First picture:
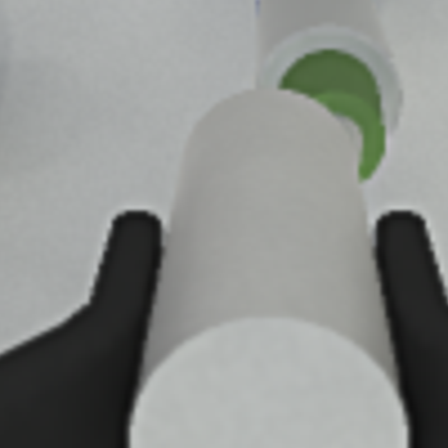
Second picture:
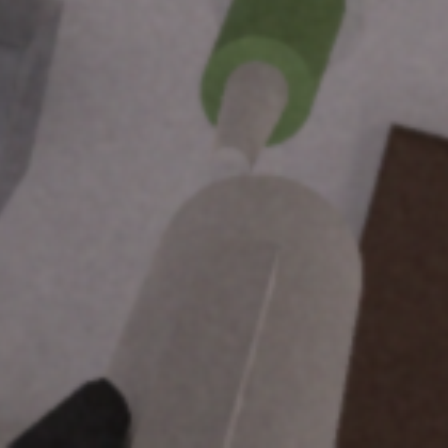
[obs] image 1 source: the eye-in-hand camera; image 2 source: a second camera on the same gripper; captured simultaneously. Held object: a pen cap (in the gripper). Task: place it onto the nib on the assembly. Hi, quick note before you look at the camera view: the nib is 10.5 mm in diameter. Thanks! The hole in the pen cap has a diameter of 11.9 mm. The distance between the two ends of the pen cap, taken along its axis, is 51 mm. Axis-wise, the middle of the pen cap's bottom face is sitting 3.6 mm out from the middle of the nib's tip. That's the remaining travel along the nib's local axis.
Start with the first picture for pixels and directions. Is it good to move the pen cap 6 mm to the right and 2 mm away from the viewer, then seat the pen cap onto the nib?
Yes. It's already straight, so go ahead.
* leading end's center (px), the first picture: (268, 173)
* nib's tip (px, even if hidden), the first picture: (339, 174)
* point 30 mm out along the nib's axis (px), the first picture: (357, 301)
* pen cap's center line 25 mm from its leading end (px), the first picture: (268, 277)
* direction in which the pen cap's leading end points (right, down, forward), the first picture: [0.00, -0.23, 0.97]
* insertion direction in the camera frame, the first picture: [0.00, -0.23, 0.97]
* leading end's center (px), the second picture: (259, 271)
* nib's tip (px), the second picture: (228, 167)
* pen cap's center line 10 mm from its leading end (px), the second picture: (228, 375)
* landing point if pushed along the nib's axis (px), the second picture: (268, 238)
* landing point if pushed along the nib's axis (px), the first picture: (268, 161)

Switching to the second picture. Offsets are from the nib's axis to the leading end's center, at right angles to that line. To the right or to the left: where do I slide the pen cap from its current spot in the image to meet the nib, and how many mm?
To the left, 4 mm

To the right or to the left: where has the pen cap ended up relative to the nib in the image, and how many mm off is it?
To the right, 4 mm
